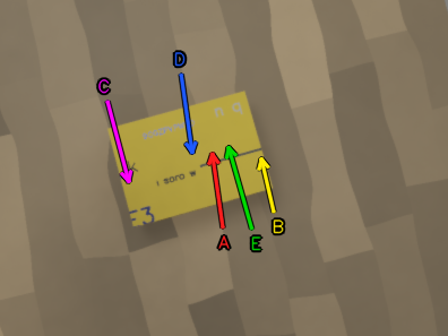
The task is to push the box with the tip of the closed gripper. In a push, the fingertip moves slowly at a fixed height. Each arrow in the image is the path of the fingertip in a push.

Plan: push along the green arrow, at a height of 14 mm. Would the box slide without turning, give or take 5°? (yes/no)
no

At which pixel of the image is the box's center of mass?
(191, 160)

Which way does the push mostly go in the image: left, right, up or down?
up

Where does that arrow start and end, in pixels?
From (251, 228) to (228, 147)
